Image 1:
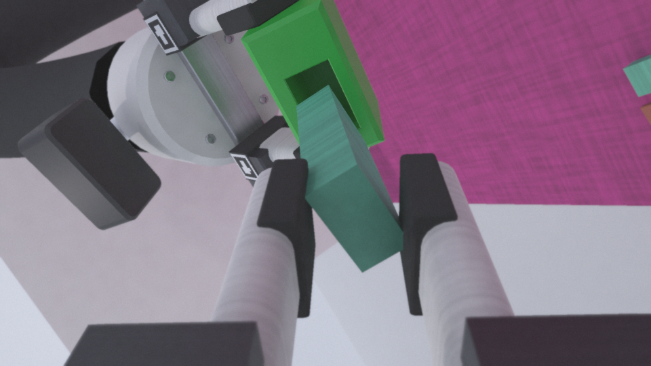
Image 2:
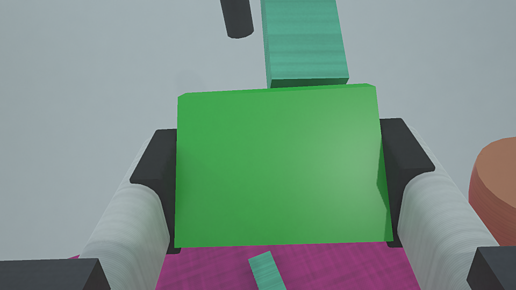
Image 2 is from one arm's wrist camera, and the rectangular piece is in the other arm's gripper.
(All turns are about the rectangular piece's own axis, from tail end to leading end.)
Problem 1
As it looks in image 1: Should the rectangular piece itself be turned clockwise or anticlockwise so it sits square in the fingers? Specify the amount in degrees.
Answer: 29.3° clockwise
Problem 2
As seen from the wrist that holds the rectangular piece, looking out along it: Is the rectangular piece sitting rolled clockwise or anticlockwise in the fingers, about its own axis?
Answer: anticlockwise
